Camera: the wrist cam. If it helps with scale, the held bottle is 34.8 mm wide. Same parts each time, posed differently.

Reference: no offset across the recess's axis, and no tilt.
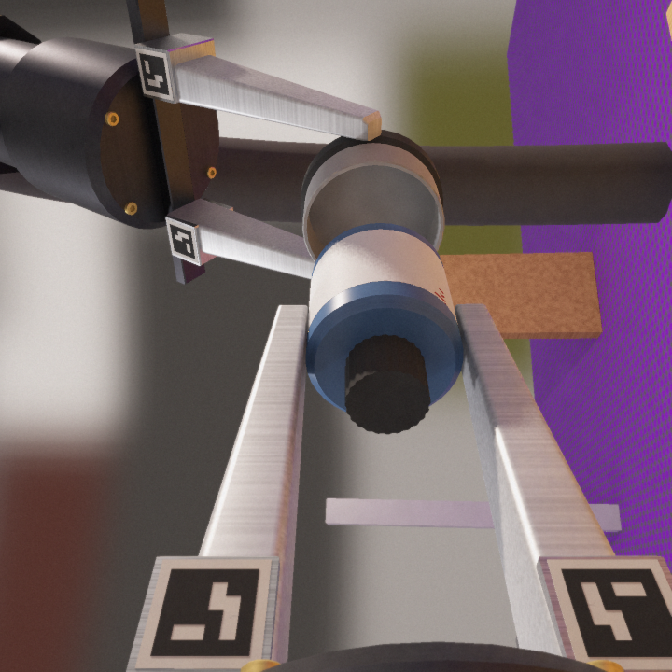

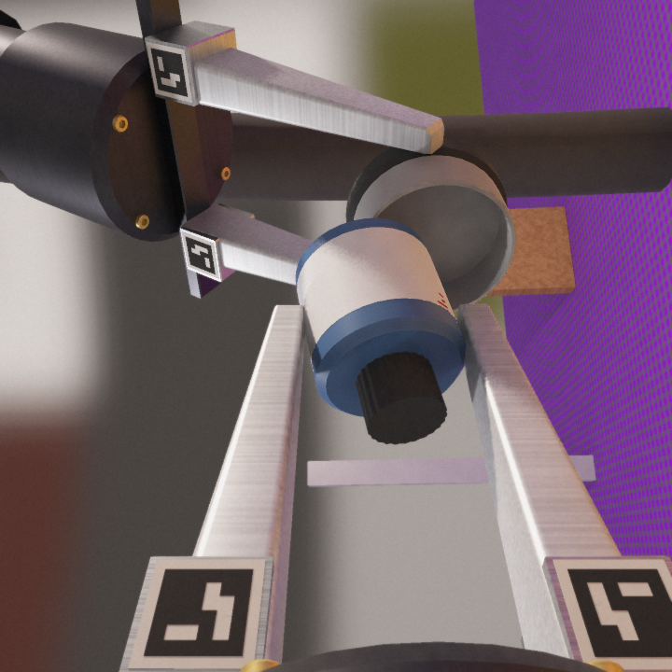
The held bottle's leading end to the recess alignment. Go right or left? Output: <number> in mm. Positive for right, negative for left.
19.9
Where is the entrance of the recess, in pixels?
[436, 254]
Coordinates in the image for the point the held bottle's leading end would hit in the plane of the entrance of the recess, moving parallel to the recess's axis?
[359, 258]

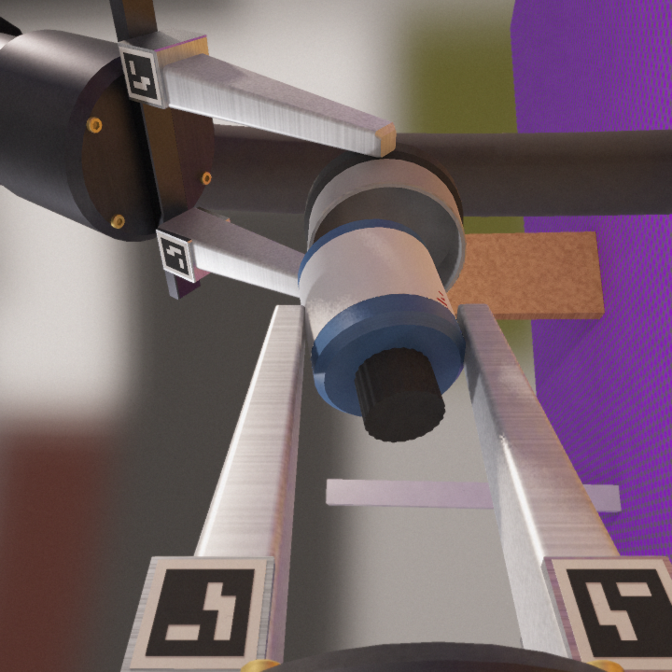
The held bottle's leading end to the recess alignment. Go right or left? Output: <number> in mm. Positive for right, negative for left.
6.4
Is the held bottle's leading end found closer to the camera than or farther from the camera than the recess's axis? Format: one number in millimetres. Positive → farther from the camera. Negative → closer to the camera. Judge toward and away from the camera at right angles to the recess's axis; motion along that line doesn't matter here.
0.0
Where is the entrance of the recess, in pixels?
[386, 256]
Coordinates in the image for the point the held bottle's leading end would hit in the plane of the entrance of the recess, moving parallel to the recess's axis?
[362, 258]

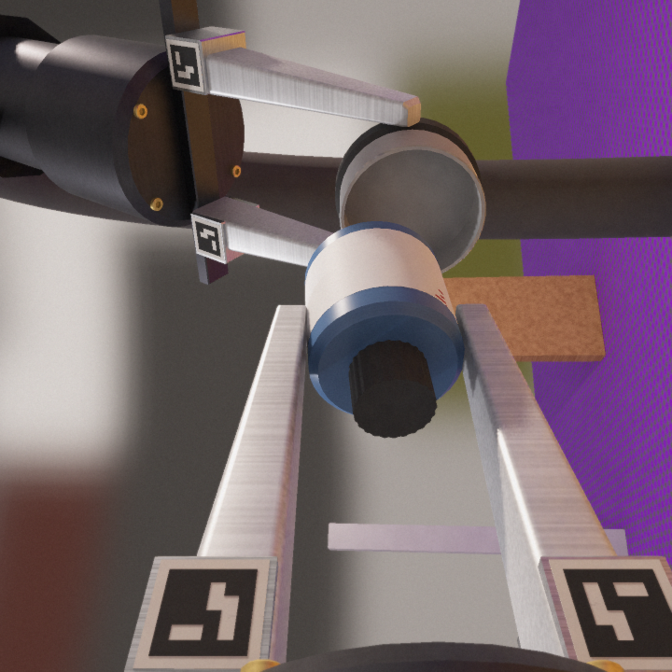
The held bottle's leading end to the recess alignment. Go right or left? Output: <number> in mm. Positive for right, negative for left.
13.5
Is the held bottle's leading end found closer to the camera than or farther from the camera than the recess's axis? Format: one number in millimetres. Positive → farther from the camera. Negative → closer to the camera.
2.7
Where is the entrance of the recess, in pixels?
[412, 217]
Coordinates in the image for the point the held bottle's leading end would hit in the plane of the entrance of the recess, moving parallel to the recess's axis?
[367, 233]

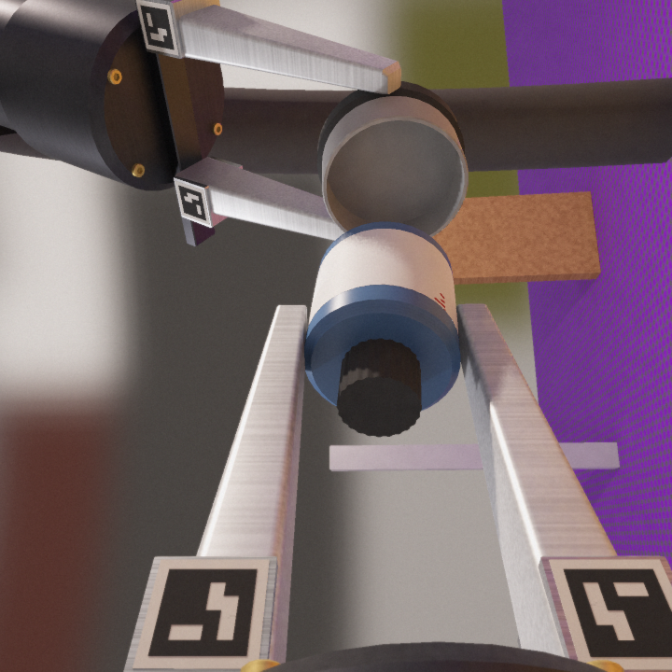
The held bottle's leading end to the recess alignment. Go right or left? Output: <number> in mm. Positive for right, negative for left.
6.3
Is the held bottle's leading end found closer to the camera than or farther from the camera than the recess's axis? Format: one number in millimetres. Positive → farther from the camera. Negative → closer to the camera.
8.3
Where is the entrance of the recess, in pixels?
[395, 187]
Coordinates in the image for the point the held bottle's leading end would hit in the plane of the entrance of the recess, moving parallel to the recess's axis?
[377, 215]

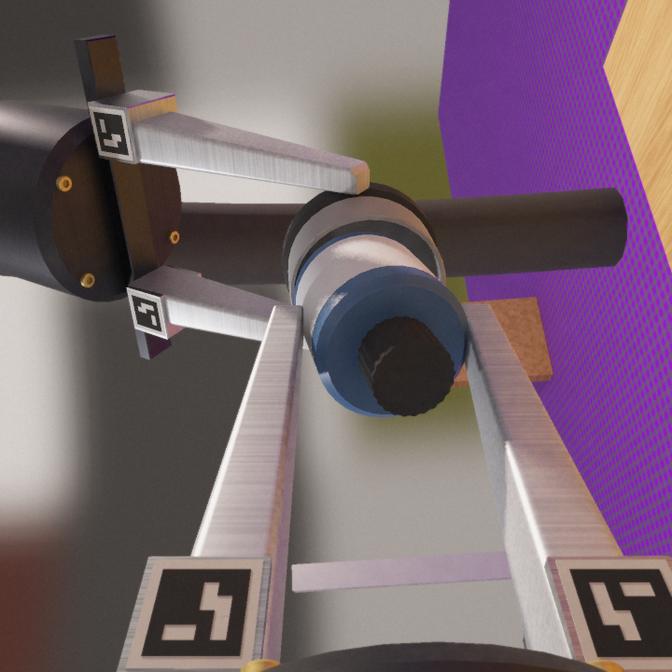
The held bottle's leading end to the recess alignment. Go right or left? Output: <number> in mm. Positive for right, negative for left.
2.9
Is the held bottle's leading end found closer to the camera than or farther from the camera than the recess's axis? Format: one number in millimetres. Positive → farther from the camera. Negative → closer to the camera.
-1.3
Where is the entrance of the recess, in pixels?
[368, 290]
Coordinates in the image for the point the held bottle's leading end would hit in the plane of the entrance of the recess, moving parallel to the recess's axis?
[356, 288]

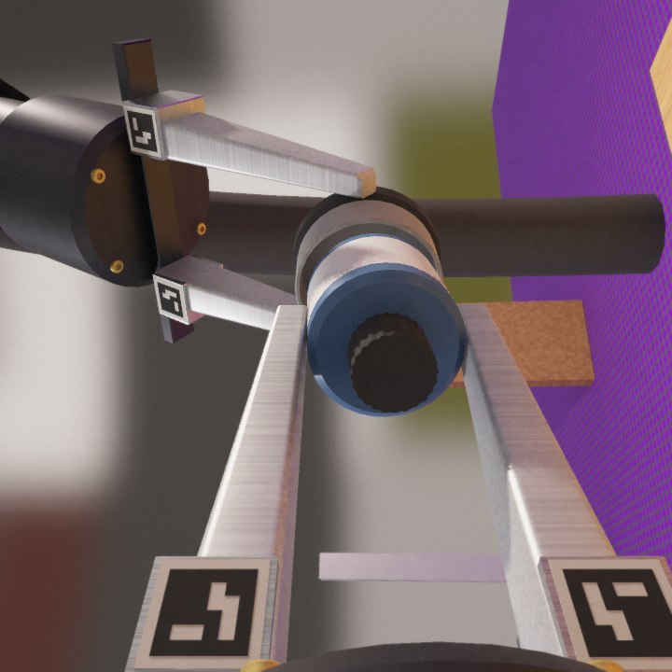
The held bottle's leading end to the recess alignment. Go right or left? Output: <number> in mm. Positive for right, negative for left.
-0.7
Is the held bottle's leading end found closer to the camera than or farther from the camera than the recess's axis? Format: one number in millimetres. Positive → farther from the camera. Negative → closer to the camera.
-4.3
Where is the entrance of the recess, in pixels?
[369, 288]
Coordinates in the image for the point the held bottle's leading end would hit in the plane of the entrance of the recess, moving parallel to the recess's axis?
[370, 274]

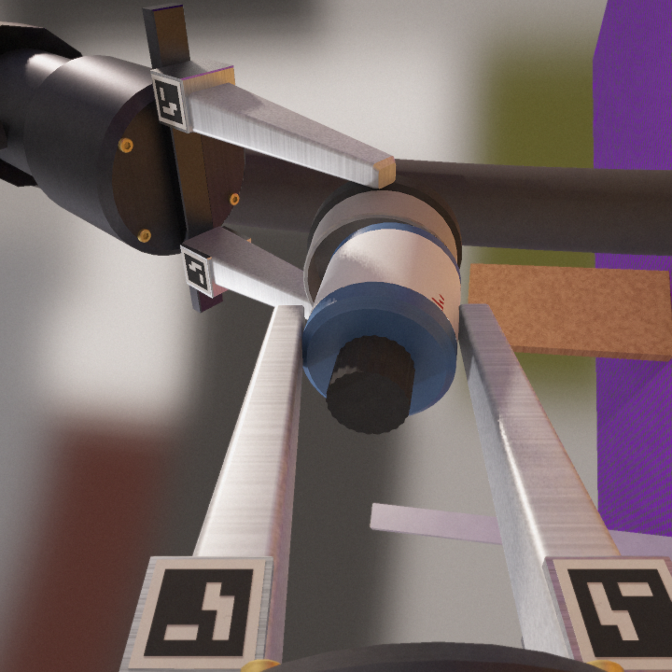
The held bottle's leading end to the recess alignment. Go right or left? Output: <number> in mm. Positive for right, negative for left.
-3.7
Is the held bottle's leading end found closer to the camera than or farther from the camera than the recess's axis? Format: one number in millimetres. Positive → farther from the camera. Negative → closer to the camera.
-5.3
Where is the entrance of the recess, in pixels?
[379, 284]
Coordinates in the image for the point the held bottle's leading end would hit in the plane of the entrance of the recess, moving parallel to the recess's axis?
[395, 269]
